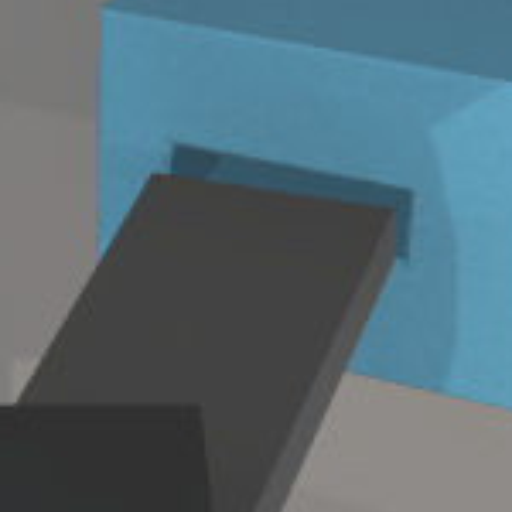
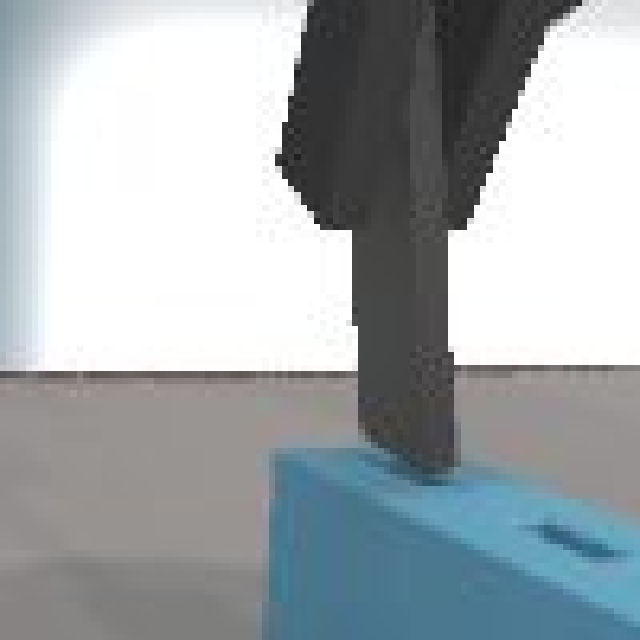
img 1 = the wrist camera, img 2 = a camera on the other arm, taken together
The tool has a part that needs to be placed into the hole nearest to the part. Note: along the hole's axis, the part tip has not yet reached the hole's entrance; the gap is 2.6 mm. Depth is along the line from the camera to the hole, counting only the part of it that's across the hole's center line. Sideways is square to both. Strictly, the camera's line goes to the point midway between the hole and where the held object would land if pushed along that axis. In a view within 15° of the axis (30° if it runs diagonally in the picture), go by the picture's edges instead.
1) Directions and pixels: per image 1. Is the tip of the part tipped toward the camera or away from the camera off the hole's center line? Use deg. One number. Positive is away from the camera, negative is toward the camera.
-5

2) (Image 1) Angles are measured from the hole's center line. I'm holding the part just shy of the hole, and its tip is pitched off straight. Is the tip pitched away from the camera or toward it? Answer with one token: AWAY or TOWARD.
TOWARD

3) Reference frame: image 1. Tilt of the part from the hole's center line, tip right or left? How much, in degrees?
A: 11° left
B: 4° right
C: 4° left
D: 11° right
A

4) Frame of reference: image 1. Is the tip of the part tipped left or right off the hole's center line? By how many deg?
left, 11°
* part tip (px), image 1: [272, 216]
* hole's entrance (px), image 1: [283, 203]
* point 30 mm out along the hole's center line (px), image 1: [130, 358]
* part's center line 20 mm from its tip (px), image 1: [196, 363]
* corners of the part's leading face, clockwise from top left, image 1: [153, 170], [395, 207], [394, 262], [156, 224]
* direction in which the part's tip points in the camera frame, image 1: [0.35, -0.67, 0.65]
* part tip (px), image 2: [408, 452]
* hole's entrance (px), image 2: [406, 468]
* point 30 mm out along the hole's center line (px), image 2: [418, 278]
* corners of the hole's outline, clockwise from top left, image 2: [357, 455], [389, 453], [459, 482], [424, 485]
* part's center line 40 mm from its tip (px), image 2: [393, 204]
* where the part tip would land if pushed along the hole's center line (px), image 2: [406, 469]
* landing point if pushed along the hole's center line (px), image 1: [285, 204]
